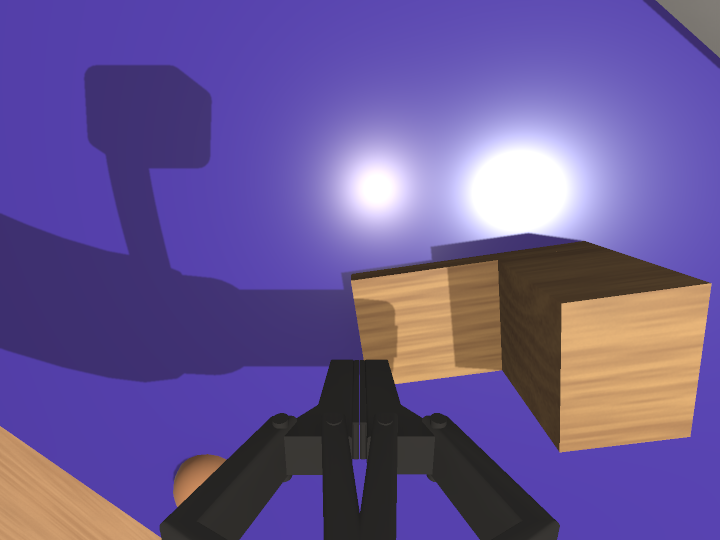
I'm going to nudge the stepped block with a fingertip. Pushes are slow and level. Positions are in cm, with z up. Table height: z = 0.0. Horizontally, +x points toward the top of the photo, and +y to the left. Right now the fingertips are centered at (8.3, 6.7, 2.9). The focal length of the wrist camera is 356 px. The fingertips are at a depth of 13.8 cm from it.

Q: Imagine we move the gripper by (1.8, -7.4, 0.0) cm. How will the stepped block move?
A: It slides along with almost no turn.

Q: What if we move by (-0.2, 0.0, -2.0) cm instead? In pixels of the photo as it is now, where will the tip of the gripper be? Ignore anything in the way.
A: (358, 353)

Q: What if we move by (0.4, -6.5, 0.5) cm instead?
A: (533, 371)

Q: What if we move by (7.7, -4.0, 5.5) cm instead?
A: (581, 170)

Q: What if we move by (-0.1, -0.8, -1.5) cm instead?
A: (377, 355)
